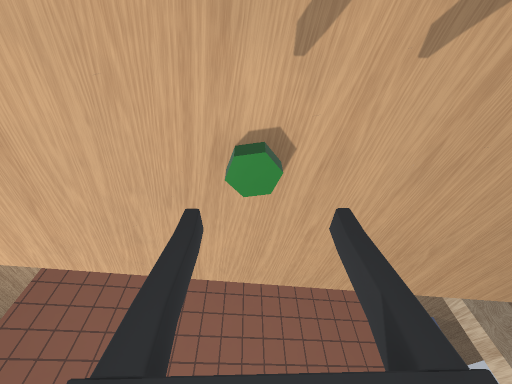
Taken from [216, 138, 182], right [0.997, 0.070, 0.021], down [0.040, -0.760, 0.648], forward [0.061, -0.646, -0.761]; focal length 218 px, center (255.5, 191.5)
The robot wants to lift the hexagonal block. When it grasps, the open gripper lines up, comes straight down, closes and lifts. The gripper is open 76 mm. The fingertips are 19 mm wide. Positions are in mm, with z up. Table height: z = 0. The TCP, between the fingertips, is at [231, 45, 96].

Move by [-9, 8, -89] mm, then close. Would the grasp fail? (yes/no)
yes
